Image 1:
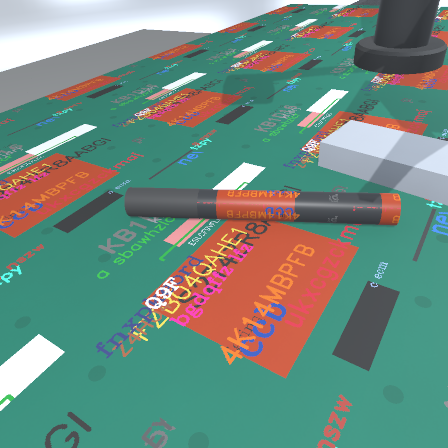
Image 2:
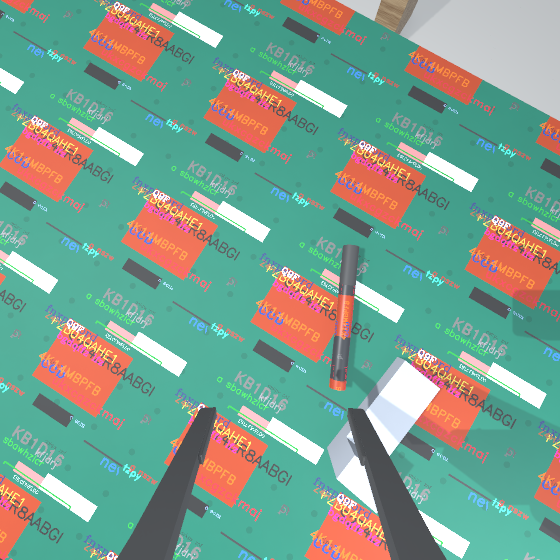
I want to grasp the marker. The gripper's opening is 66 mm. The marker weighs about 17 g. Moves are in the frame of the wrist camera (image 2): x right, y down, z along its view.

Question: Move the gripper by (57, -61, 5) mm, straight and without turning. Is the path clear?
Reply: Yes.

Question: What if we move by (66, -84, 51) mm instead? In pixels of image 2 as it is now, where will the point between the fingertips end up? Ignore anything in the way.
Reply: (376, 254)

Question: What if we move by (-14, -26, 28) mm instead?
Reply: (259, 345)

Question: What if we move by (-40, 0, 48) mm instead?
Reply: (222, 376)

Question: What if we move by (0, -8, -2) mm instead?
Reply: (281, 397)

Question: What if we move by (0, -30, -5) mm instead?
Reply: (281, 354)

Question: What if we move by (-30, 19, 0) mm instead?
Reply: (222, 448)

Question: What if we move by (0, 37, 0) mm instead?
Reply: (281, 485)

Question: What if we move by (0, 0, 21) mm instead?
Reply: (281, 393)
